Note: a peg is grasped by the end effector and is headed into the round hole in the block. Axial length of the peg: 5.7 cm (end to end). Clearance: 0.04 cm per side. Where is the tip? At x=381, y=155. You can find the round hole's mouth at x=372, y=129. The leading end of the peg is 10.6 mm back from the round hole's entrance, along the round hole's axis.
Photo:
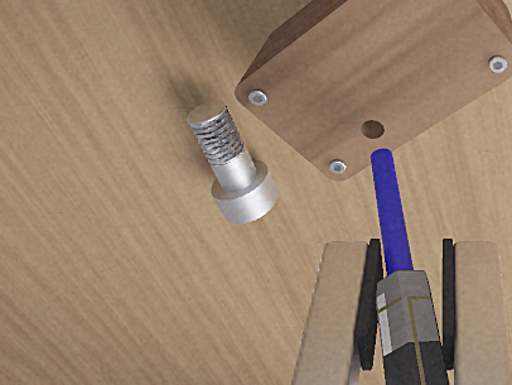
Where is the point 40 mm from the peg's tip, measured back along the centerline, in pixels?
x=408, y=321
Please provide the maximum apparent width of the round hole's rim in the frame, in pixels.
24 px
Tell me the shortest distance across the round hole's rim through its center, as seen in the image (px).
19 px
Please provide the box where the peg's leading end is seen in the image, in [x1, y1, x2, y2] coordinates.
[370, 148, 392, 163]
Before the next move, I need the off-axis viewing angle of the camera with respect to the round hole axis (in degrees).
39°
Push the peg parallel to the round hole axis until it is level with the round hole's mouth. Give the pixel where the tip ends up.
x=385, y=128
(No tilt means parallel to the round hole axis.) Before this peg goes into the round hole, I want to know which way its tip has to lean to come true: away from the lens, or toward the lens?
Away from the lens
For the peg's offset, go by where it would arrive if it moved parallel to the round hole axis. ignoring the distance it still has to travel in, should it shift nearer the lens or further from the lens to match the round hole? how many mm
further from the lens, 0.9 mm
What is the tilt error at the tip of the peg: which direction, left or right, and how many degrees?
Left, 14°
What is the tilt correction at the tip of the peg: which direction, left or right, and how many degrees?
Right, 14°
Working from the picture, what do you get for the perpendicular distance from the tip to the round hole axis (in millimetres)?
3.5 mm
